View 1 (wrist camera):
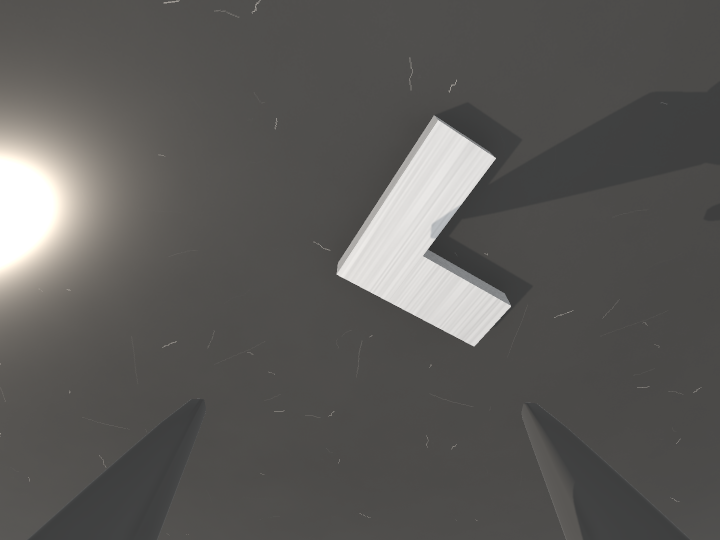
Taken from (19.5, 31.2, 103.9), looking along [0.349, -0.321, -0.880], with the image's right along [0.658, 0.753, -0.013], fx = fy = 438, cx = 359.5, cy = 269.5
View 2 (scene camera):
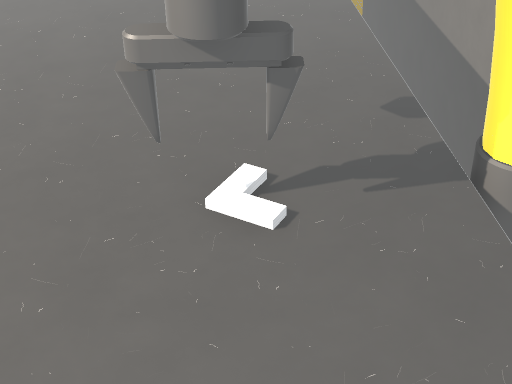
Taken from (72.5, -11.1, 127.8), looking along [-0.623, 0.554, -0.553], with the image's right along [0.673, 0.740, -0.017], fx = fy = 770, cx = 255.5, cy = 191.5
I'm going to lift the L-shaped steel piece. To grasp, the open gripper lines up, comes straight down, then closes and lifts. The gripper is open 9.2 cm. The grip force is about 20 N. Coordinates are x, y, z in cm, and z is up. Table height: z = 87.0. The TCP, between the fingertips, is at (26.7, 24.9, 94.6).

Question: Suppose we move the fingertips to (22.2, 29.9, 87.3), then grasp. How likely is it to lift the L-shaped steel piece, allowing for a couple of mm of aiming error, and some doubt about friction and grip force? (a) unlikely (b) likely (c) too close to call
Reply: a
